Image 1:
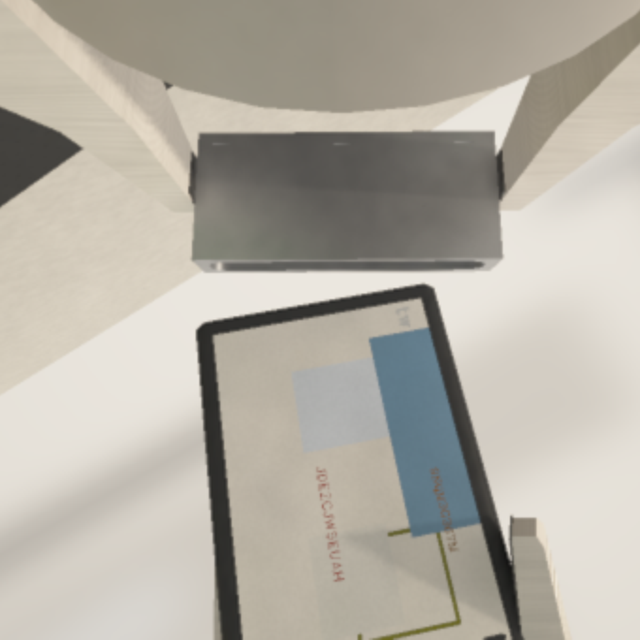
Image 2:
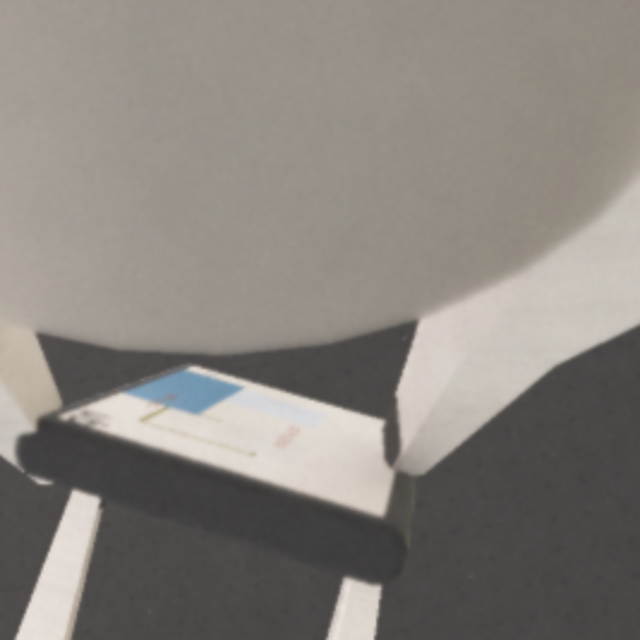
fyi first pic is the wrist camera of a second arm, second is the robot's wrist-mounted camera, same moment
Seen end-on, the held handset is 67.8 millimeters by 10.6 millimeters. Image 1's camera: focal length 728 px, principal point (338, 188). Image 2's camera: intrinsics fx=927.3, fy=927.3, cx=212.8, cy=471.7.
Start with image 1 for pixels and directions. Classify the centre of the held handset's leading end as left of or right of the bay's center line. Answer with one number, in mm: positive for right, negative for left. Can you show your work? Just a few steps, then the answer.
Leading end at (316, 307), bay at (347, 266)
Gap along the axis ≈ 7.1 mm
Pushed straight in, it lands at (316, 282)
Its miss has a component of 30.7 px left
Scale that way ≈ 3.73 px/mm
Offset = 30.7 / 3.73 = 8.2 mm
=> -8.2

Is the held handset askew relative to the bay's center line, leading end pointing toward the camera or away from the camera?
Away

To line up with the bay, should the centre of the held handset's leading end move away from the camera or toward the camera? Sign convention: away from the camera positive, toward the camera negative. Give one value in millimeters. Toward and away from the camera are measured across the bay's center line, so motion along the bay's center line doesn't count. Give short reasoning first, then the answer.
Leading end at (316, 307), bay at (347, 266)
Gap along the axis ≈ 7.1 mm
Pushed straight in, it lands at (316, 282)
Its miss has a component of 16.3 px away from the camera
Scale that way ≈ 0.64 px/mm
Offset = 16.3 / 0.64 = 25.5 mm
=> -25.5

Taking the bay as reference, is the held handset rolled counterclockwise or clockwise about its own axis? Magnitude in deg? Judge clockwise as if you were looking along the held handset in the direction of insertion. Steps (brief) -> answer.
Across its leading end, its midline runs from (201, 328) to (427, 287)
Matched to the bay, that would run from (202, 329) to (427, 286)
So it's rolled about 2° clockwise
=> Clockwise, 2°

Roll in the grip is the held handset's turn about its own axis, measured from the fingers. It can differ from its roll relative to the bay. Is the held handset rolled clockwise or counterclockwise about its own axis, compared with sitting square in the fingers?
Clockwise
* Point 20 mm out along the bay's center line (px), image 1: (347, 347)
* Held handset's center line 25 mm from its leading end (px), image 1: (331, 394)
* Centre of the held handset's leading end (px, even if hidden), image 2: (295, 413)
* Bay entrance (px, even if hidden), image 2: (238, 496)
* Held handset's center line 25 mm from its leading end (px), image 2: (279, 427)
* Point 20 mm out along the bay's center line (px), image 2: (241, 497)
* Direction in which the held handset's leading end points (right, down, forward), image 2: [0.24, -0.20, 0.95]
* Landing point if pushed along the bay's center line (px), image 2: (292, 414)
